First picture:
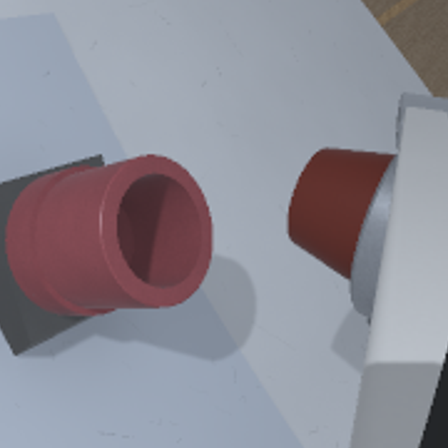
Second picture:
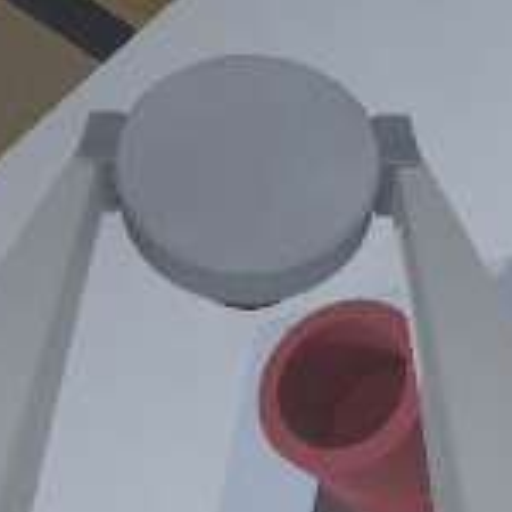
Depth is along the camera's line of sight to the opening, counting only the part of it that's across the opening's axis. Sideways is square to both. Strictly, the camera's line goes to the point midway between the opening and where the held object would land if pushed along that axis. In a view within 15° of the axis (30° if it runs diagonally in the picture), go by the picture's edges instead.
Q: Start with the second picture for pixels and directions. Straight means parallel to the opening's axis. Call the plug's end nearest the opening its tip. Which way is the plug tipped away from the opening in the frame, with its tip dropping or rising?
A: dropping

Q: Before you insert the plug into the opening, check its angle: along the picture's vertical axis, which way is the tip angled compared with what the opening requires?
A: Down

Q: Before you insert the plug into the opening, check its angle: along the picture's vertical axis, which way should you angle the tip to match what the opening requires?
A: Up

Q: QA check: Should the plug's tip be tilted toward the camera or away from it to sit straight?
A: The tip should be tilted 20° toward the camera.

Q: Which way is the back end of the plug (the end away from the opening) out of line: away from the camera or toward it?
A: Toward it

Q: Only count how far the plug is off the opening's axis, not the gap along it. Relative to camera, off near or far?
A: Far

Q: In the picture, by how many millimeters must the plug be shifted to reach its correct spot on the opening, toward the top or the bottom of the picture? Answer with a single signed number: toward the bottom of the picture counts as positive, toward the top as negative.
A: +6.4 mm

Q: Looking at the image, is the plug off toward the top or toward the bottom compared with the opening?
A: It's off toward the top of the image.
